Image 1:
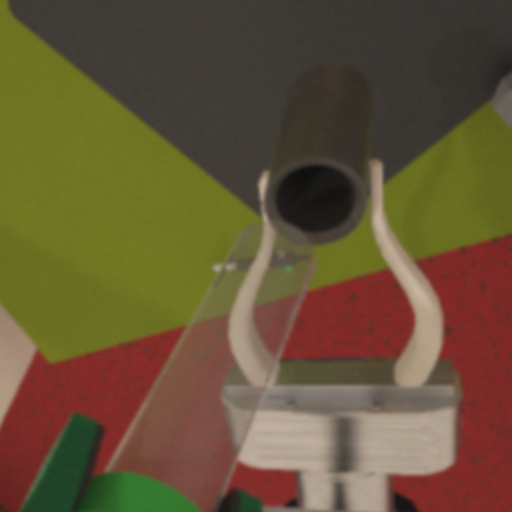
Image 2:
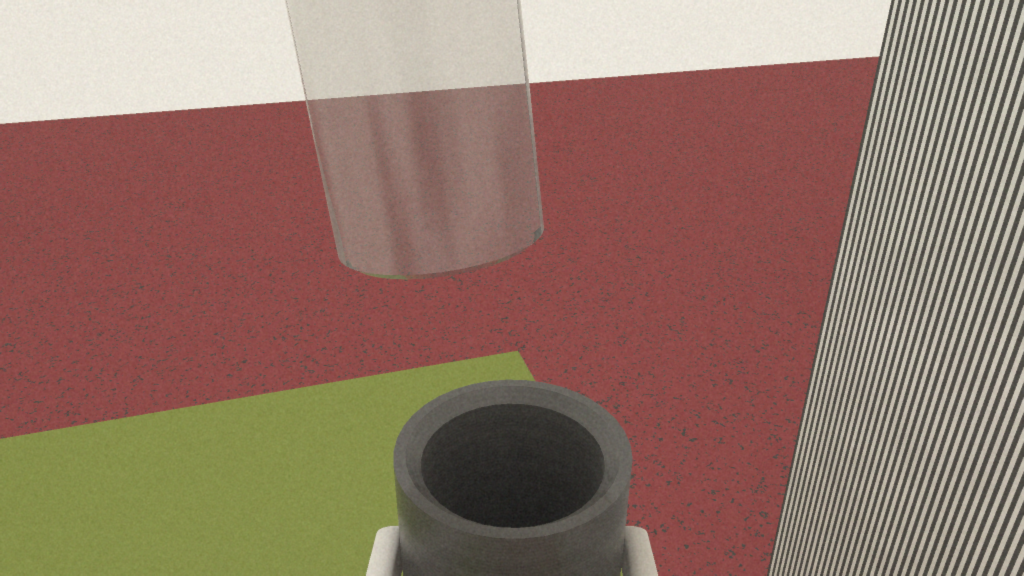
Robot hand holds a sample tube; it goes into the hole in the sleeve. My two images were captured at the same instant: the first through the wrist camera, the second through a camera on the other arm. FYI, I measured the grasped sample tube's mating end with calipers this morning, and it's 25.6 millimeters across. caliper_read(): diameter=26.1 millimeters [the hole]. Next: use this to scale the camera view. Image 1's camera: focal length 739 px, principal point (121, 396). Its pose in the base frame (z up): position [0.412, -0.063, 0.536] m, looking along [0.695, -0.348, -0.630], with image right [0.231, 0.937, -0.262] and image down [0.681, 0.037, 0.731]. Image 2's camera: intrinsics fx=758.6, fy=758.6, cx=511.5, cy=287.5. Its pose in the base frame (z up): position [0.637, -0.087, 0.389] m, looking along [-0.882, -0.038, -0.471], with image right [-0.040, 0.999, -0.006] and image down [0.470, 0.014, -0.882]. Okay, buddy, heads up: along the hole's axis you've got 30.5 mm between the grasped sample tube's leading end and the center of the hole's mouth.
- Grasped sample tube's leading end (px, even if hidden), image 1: (275, 256)
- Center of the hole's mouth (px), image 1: (314, 203)
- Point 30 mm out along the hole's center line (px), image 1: (305, 259)
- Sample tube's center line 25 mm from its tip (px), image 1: (253, 301)
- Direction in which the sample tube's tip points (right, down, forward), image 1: [0.39, -0.64, 0.66]
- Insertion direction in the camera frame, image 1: [0.25, -0.73, 0.63]
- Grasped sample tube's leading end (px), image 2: (442, 245)
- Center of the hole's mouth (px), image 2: (512, 448)
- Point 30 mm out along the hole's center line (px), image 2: (514, 256)
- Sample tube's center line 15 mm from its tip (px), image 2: (424, 124)
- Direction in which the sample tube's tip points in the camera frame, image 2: [0.11, 0.92, 0.36]
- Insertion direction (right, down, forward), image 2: [-0.01, 0.88, 0.47]
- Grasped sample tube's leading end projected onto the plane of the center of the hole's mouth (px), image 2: (450, 437)
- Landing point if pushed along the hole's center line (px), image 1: (286, 200)

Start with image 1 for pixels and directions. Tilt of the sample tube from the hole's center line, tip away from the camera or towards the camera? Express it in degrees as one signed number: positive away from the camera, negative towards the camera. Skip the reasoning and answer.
5

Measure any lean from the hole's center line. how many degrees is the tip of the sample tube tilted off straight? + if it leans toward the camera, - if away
-5°

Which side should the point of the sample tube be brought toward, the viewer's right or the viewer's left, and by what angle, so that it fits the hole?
The viewer's left, 8°

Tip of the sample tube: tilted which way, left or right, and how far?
8° to the right

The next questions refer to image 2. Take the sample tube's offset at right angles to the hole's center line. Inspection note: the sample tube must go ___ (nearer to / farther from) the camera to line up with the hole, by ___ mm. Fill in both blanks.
Nearer to, 2.7 mm
